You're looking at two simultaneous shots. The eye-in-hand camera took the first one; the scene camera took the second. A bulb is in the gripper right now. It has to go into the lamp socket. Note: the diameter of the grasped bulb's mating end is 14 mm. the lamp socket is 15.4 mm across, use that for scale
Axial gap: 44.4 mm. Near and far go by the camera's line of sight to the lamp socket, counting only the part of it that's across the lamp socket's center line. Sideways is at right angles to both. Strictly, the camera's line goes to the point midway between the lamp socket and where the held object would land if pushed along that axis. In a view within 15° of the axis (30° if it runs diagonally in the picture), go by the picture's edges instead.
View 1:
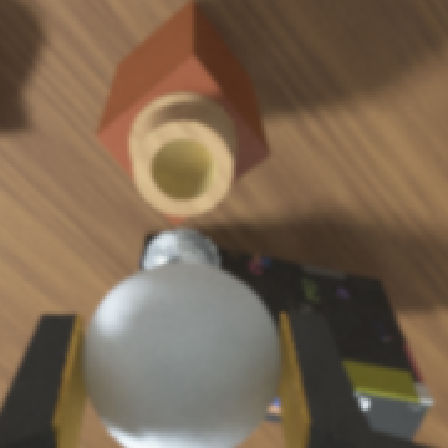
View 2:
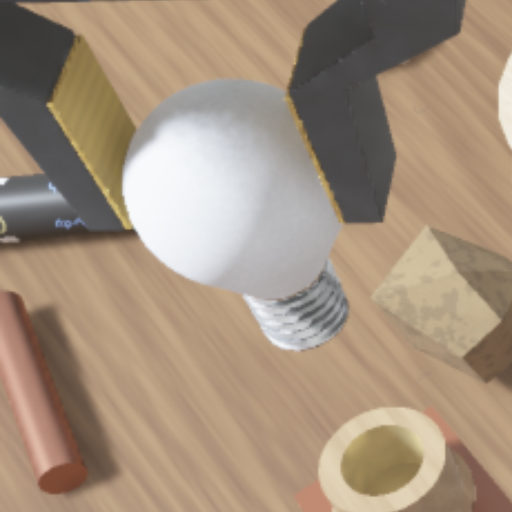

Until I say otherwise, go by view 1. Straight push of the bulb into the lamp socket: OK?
Yes. It's lined up and straight, so guide it straight in.
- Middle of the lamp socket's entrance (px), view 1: [183, 170]
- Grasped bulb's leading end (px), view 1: [181, 260]
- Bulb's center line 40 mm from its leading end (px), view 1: [182, 397]
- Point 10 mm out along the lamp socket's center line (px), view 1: [183, 187]
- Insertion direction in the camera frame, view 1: [0.00, -0.57, 0.82]
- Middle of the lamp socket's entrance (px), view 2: [382, 459]
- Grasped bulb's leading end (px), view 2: [307, 317]
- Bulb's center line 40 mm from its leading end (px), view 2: [218, 143]
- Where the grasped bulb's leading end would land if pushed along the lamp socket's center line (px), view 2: [382, 459]
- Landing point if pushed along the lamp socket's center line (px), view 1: [183, 170]
